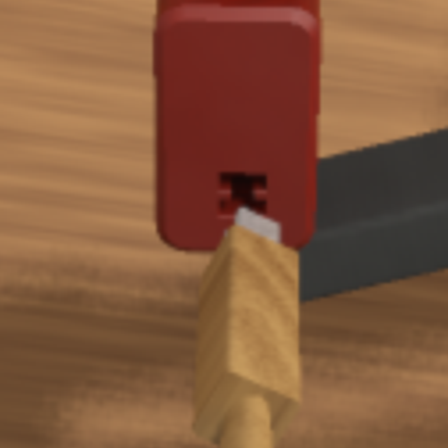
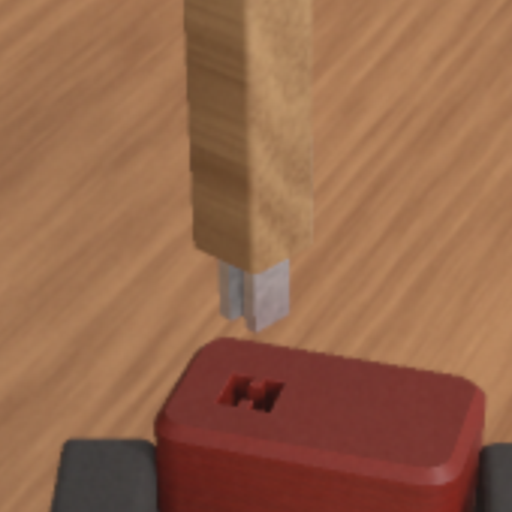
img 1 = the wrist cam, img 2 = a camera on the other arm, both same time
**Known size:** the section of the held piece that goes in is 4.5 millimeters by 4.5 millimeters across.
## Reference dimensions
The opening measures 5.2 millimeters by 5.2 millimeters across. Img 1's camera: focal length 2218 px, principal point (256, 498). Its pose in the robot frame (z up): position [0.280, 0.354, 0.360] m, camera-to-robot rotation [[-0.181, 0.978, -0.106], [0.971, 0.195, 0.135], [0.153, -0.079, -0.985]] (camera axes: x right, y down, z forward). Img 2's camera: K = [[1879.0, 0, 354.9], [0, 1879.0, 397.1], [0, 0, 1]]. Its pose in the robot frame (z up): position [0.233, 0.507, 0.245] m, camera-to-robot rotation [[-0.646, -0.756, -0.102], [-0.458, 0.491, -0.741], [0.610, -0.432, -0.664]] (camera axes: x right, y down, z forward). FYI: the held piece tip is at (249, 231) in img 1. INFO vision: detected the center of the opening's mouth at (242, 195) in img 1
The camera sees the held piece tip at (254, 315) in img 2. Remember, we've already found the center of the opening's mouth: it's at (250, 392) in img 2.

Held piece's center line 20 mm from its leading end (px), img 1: (247, 334)
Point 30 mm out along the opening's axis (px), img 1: (239, 340)
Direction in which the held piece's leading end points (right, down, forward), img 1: [0.01, -0.60, 0.80]
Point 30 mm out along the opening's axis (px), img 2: (250, 102)
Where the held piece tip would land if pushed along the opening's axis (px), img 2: (254, 398)
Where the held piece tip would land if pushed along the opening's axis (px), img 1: (250, 190)
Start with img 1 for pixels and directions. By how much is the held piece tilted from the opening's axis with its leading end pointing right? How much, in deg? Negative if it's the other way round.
0
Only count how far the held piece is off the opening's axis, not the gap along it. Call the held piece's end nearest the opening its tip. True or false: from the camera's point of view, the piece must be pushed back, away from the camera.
True
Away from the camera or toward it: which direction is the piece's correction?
Away from the camera.
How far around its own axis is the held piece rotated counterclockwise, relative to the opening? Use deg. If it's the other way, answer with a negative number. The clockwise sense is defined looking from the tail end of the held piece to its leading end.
-27
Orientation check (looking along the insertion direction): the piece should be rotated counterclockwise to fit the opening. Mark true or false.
True
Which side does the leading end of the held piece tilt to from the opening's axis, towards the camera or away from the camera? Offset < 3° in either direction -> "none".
none
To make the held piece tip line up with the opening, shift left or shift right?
Left
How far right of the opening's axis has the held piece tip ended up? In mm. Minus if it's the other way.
+0.9
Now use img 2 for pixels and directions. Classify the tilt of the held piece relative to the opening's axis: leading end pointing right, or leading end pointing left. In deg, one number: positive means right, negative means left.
+1
